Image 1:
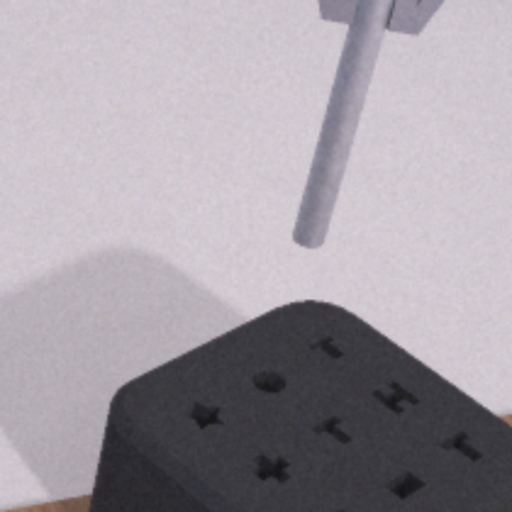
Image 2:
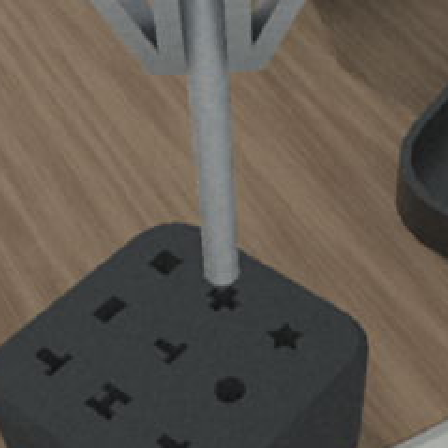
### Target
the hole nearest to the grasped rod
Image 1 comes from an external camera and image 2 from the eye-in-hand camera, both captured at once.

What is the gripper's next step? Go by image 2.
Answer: It's lined up and straight, so push it straight in.
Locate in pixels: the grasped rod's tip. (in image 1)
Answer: (308, 238)
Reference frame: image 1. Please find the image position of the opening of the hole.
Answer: (268, 381)
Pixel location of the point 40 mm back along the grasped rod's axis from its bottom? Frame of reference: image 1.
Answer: (373, 3)
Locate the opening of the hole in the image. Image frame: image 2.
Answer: (229, 389)
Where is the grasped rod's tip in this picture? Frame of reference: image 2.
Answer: (222, 273)
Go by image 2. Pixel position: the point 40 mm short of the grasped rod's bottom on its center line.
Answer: (205, 36)
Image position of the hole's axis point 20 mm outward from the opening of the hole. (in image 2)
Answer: (224, 312)
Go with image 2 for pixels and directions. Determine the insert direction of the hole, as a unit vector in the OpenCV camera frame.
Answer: [0.05, 0.55, 0.83]
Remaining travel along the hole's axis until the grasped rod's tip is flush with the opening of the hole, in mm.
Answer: 29.0 mm
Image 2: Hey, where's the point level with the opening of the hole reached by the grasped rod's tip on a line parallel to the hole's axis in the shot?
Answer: (230, 389)
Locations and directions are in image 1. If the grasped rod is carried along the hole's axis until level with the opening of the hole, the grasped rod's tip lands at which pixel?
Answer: (268, 380)
